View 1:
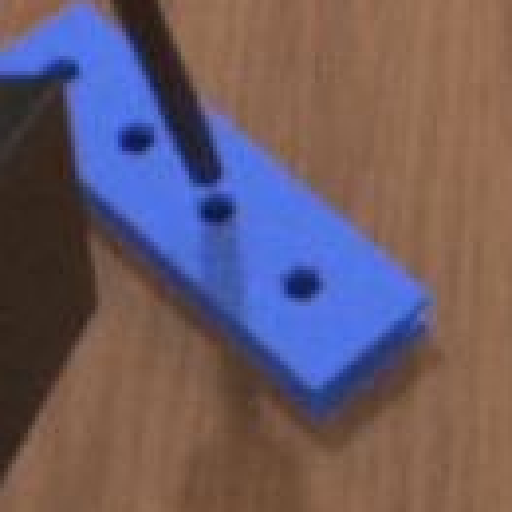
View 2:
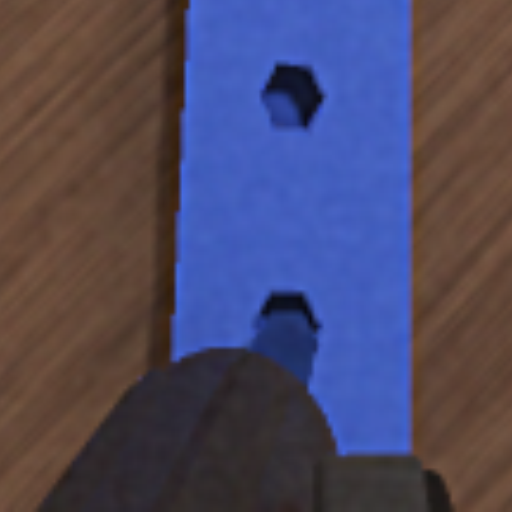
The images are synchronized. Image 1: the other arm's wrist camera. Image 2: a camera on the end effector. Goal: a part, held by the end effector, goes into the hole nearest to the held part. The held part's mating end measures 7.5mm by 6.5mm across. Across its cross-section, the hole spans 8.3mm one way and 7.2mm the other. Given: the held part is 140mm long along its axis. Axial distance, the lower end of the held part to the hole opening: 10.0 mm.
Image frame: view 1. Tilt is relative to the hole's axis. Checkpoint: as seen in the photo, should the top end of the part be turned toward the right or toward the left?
right
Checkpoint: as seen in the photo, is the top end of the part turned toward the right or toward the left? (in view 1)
left
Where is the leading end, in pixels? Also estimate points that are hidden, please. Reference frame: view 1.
(207,174)
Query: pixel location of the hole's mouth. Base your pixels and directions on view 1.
(216,208)
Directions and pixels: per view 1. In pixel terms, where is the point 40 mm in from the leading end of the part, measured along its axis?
(150,38)
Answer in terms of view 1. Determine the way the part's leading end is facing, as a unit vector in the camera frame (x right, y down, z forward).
[0.05, 0.58, 0.81]
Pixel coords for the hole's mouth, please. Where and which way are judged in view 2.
(285,329)
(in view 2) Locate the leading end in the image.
(288,343)
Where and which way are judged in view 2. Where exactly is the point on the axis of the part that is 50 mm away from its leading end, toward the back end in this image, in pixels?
(243,449)
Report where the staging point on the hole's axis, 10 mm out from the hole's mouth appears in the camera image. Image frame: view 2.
(288,352)
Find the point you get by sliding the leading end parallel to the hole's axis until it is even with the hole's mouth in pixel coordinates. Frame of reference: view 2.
(285,320)
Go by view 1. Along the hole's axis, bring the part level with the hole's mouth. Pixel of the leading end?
(213,205)
